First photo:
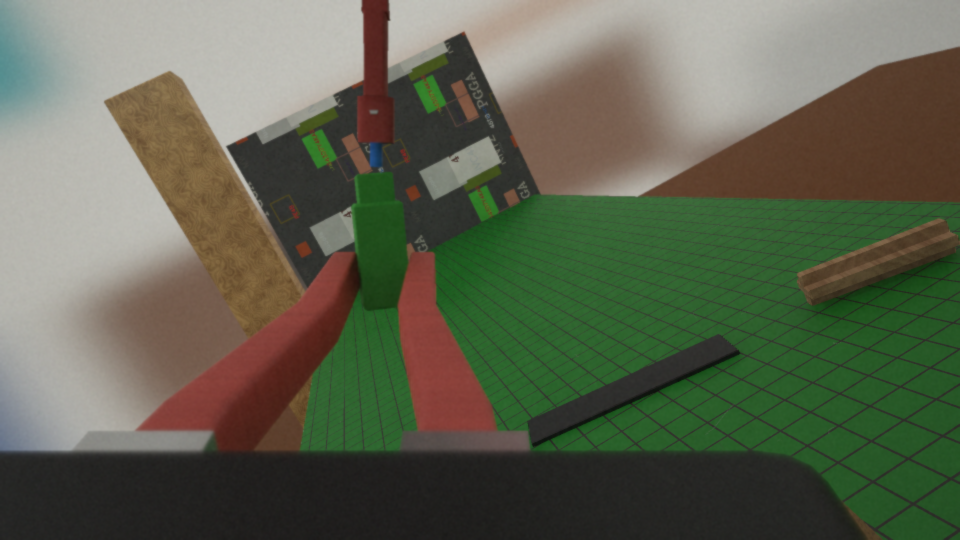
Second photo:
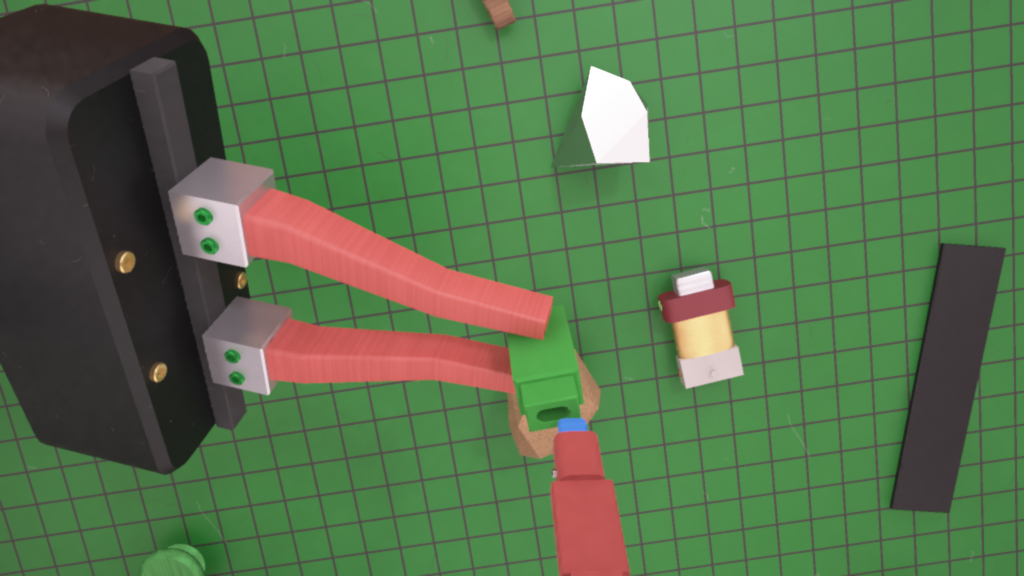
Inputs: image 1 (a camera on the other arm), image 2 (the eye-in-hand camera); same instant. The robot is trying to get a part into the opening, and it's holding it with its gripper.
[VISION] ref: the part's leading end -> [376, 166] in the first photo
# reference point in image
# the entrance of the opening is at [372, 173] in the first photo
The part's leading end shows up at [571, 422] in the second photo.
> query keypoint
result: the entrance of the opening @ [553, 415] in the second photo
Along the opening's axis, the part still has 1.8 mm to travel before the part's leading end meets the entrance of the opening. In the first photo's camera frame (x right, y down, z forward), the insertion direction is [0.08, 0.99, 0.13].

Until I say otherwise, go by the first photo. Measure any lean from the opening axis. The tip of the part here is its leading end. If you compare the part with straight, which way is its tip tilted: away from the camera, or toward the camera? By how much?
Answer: Away from the camera, 2 degrees

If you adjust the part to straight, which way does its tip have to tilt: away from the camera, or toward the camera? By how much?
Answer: Toward the camera, 2 degrees

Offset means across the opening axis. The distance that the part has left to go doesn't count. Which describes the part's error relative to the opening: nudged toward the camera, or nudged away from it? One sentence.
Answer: It's nudged away from the camera.

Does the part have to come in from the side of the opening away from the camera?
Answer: Yes

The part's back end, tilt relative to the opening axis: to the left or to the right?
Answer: right

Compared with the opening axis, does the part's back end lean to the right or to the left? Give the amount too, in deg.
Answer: 6° right

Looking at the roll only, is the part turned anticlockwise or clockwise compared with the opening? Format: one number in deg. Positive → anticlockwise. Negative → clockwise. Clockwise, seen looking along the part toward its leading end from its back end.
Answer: -11

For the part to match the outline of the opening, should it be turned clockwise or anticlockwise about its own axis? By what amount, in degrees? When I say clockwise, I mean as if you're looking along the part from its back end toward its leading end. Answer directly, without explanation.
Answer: 11° anticlockwise

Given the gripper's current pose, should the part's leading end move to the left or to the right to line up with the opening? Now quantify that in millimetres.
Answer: 1.0 mm left

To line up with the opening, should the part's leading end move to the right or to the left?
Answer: left
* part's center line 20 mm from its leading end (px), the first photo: [376, 82]
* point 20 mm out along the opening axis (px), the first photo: [364, 88]
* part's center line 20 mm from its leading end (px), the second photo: [583, 503]
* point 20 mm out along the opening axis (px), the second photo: [566, 488]
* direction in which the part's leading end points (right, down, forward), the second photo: [-0.05, -0.63, 0.77]
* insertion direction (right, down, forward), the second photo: [-0.08, -0.55, 0.83]
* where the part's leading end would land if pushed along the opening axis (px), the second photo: [570, 416]
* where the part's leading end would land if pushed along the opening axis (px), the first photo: [377, 174]

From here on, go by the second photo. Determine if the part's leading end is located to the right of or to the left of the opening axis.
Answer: right

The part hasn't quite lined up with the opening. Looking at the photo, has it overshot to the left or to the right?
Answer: It has overshot to the right.

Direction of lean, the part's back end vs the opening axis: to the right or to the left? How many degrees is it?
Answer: 3° left
